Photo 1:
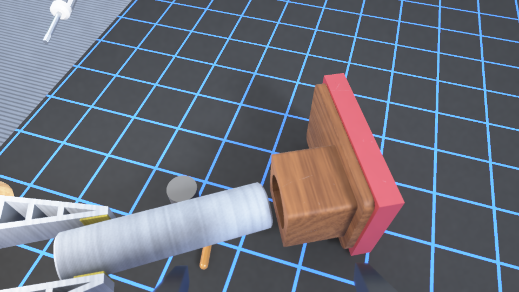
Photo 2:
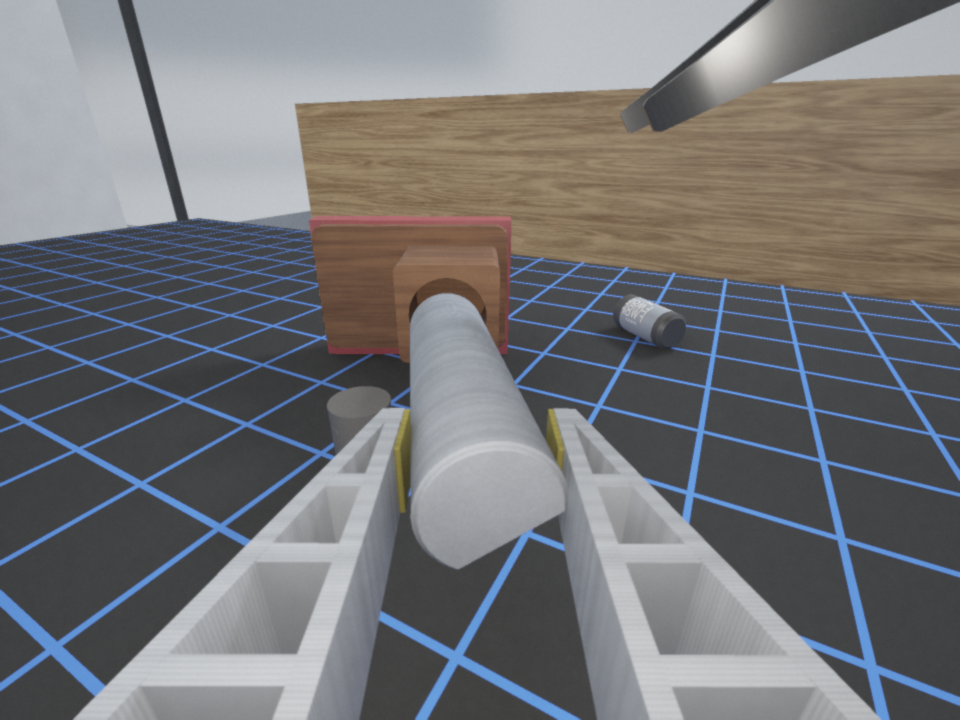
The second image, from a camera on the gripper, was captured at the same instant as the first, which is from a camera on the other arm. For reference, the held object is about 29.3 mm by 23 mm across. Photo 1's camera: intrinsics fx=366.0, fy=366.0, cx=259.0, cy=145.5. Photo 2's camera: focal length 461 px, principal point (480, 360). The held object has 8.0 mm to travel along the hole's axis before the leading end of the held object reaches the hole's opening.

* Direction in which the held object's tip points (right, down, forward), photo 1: [0.94, -0.22, 0.25]
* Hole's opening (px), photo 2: (447, 316)
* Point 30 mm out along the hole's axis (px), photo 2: (442, 344)
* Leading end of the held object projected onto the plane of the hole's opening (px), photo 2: (447, 320)
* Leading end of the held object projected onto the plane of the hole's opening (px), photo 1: (277, 203)
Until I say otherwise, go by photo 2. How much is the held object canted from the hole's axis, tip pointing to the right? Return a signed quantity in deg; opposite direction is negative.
-7.1
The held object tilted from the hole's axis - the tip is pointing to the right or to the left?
Left
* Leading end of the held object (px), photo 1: (264, 205)
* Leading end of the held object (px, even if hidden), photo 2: (446, 327)
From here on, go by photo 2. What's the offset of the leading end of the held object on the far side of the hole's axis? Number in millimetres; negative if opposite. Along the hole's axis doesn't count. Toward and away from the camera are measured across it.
2.2
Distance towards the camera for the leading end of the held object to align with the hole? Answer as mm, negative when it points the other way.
2.2
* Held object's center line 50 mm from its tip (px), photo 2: (458, 375)
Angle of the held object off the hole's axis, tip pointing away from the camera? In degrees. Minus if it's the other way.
5.7
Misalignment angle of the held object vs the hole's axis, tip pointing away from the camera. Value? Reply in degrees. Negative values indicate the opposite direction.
5.7
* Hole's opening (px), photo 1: (277, 201)
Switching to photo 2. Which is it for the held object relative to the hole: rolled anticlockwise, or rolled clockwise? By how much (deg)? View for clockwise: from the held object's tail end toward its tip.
Anticlockwise, 29.1 degrees
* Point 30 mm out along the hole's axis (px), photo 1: (229, 209)
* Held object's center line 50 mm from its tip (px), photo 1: (183, 227)
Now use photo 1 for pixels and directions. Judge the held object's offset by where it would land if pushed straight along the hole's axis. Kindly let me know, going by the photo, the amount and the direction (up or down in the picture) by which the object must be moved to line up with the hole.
Up, 0.8 mm
